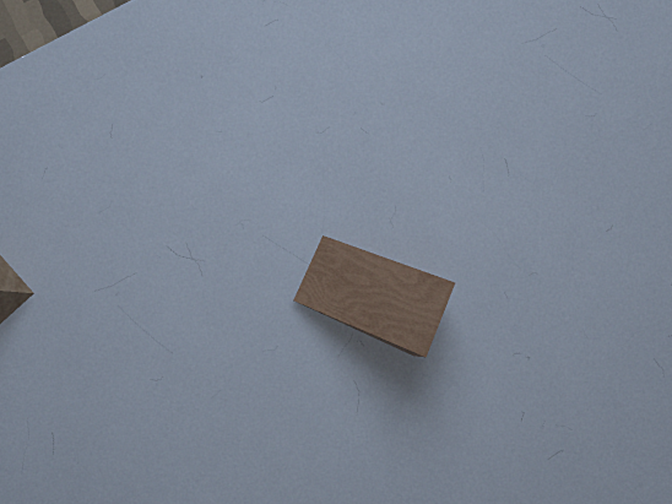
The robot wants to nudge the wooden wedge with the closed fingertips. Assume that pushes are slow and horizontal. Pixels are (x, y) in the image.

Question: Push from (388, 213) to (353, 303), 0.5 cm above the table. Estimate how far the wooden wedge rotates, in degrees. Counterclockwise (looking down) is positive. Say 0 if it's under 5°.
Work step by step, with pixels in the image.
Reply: In the image, it goes mostly down.
The center of mass is at (386, 300).
The push's line passes left of the center of mass.
Pushing down, left of the center of mass, turns it counterclockwise.
Answer: 40
